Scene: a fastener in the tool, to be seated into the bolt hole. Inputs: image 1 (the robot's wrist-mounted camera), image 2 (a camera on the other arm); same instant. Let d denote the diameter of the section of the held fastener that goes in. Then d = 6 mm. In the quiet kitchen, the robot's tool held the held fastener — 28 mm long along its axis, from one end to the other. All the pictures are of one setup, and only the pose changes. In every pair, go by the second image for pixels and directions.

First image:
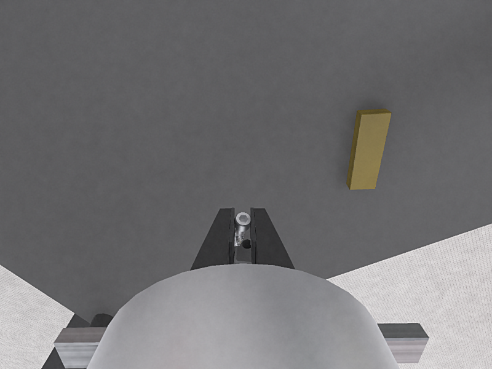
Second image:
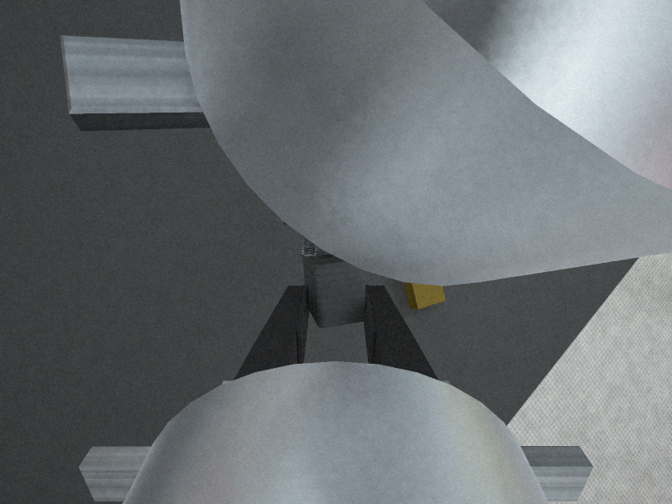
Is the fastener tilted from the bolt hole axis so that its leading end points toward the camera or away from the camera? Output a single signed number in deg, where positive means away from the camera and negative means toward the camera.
1
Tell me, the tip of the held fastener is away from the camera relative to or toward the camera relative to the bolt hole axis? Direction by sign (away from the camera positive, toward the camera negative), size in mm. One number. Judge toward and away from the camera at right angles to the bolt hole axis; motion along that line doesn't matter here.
-1.4
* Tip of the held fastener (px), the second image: [309, 254]
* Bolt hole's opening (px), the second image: [325, 256]
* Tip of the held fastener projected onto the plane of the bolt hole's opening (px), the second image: [309, 258]
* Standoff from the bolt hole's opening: 1.5 mm

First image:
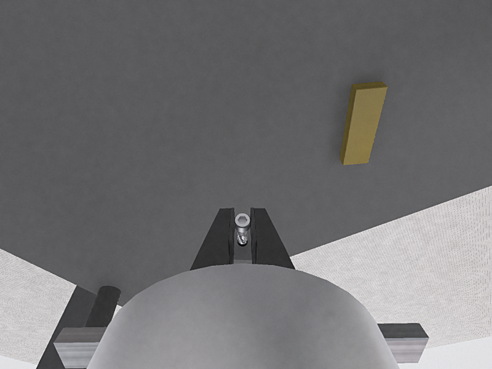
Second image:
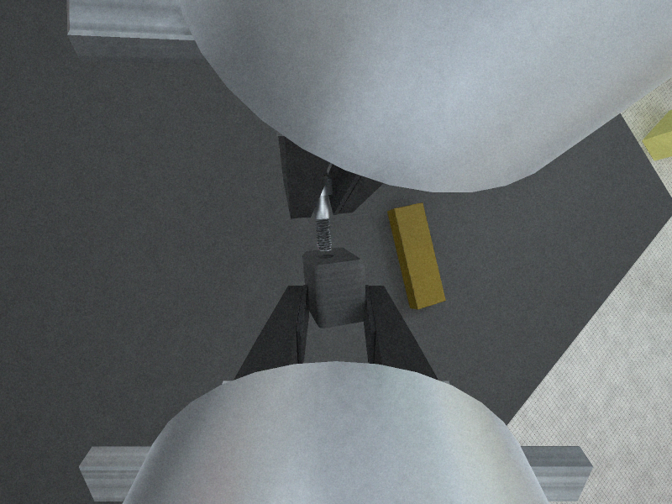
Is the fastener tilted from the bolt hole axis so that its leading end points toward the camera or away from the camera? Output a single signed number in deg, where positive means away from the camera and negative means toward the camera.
0
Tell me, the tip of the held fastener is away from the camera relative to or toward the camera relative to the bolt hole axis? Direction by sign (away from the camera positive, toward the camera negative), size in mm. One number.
0.0
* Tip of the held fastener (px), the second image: [324, 249]
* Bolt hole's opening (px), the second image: [325, 256]
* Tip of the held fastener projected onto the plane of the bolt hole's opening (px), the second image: [325, 256]
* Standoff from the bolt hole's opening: 2.7 mm

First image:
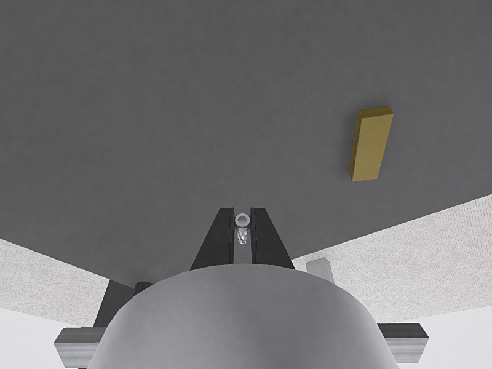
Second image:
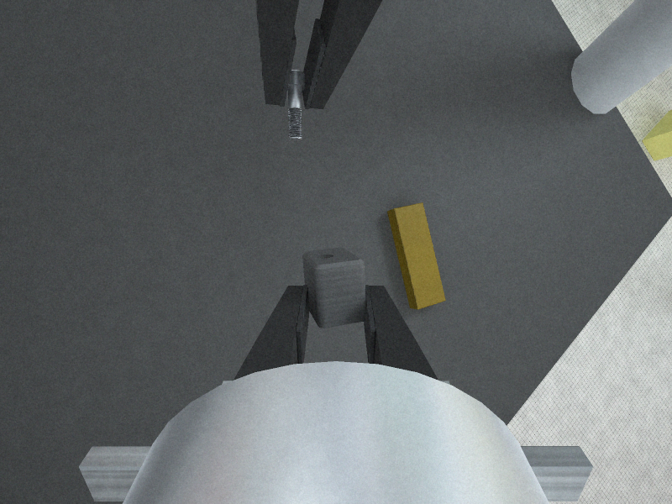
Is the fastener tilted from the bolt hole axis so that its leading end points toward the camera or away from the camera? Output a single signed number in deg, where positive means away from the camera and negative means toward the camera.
-7
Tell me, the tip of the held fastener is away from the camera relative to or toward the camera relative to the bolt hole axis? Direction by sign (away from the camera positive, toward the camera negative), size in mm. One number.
25.0
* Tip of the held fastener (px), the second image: [295, 139]
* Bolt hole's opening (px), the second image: [325, 256]
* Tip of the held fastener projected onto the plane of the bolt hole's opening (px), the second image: [304, 245]
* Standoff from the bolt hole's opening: 47.6 mm

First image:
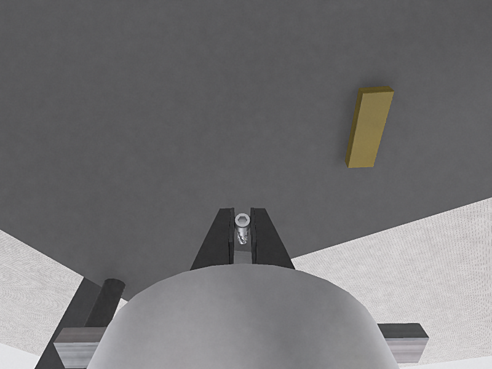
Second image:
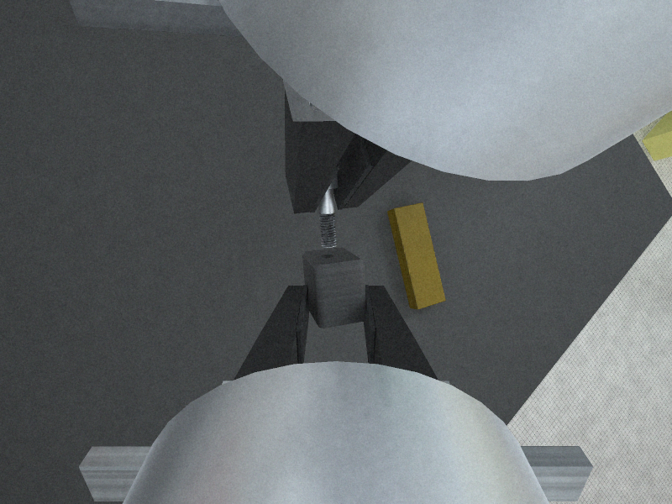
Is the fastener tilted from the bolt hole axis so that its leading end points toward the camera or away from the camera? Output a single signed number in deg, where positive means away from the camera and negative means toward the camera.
1
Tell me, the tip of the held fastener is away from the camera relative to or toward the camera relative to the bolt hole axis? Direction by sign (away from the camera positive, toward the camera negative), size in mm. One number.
-6.3
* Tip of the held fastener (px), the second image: [328, 246]
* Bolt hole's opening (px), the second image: [325, 256]
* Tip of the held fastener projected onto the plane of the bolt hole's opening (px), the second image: [329, 259]
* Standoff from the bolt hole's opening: 5.4 mm
